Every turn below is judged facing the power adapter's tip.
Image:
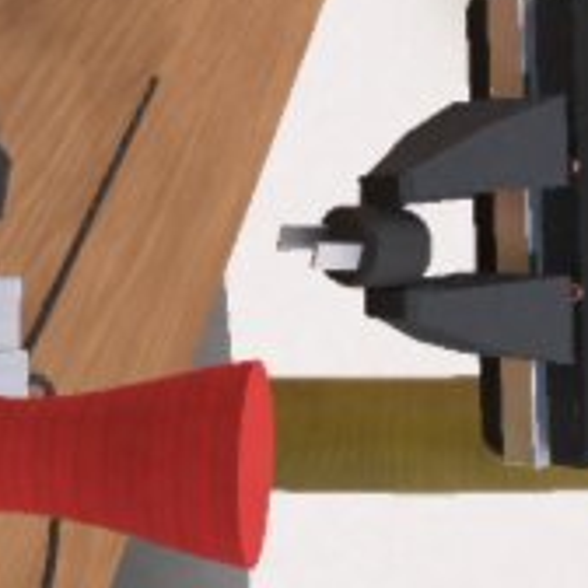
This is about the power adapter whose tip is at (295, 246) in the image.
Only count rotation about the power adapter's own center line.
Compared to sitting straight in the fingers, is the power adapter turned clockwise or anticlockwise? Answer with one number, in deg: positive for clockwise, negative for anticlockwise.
19
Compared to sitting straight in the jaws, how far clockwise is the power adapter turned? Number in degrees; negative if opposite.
19
